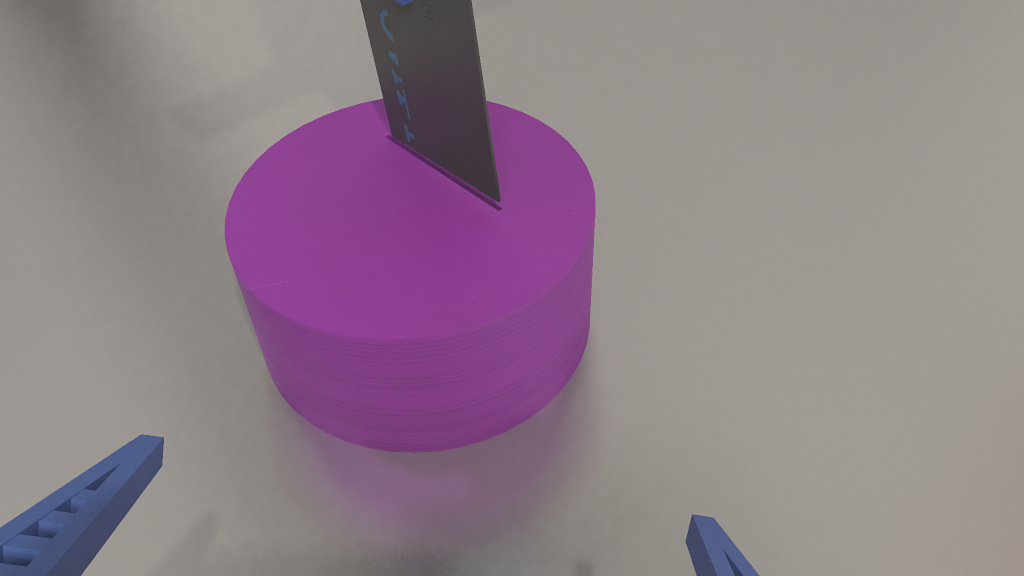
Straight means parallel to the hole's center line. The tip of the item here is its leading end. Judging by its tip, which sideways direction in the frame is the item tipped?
Right

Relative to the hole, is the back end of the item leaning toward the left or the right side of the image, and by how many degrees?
Toward the left side, 4.2 degrees

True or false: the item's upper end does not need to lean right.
false

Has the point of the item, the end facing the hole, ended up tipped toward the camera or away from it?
Toward the camera

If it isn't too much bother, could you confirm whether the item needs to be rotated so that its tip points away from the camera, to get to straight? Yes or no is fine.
Yes

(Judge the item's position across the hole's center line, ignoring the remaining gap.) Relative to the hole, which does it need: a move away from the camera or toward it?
away

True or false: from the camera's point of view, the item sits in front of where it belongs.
True

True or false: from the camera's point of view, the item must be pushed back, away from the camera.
True

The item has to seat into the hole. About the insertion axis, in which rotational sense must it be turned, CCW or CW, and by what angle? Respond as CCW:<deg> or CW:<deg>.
CCW:2.8

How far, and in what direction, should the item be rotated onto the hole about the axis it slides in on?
2.8 degrees counterclockwise

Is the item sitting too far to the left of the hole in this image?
No

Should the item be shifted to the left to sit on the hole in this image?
Yes
